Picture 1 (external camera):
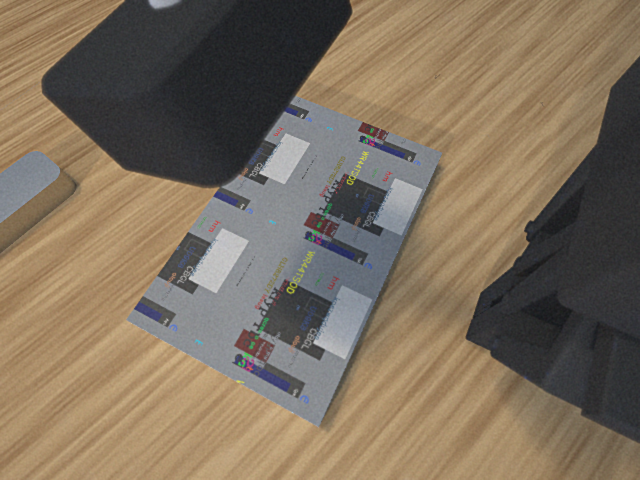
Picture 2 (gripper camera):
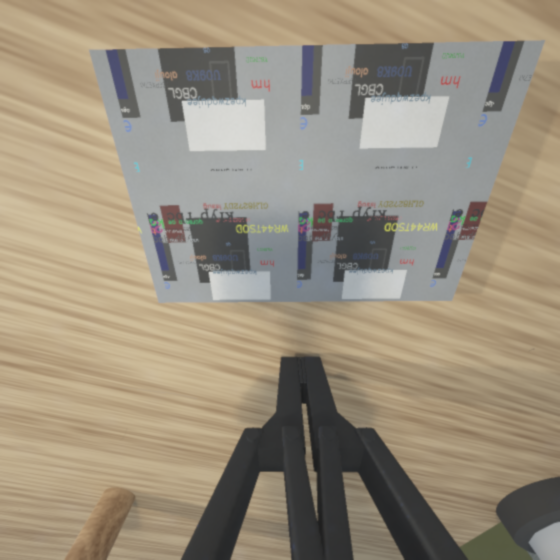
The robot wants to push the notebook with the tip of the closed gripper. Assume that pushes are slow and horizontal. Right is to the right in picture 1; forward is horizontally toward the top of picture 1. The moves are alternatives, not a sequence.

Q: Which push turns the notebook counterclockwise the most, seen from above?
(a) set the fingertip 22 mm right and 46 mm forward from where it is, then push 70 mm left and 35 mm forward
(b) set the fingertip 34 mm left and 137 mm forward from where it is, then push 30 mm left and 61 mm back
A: (a)

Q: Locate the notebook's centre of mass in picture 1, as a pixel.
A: (300, 233)
